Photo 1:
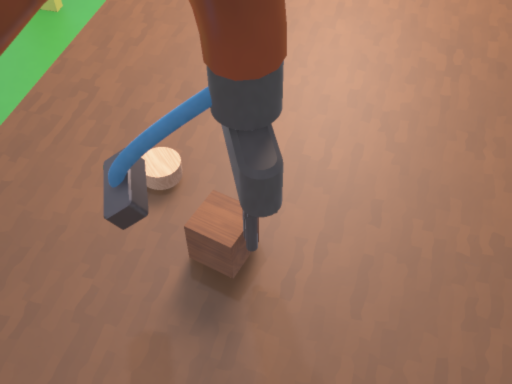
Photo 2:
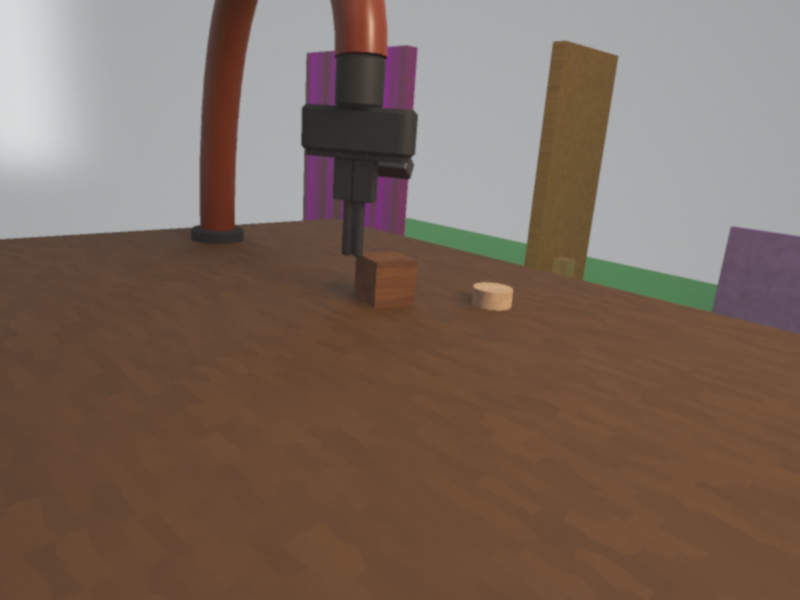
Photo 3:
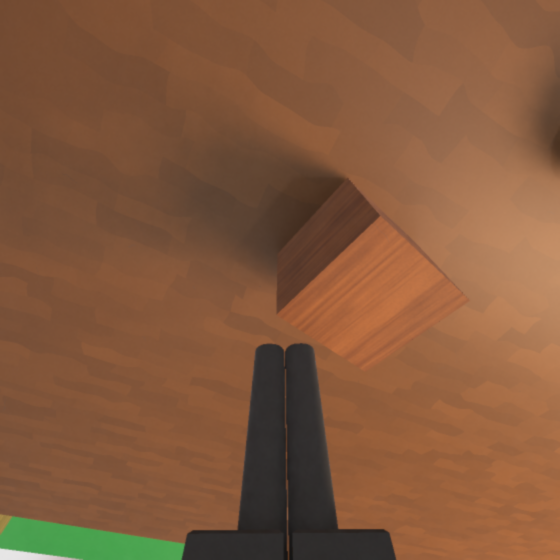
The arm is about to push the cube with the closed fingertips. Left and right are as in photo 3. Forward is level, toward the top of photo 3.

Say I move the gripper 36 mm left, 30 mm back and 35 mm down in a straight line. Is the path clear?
Yes
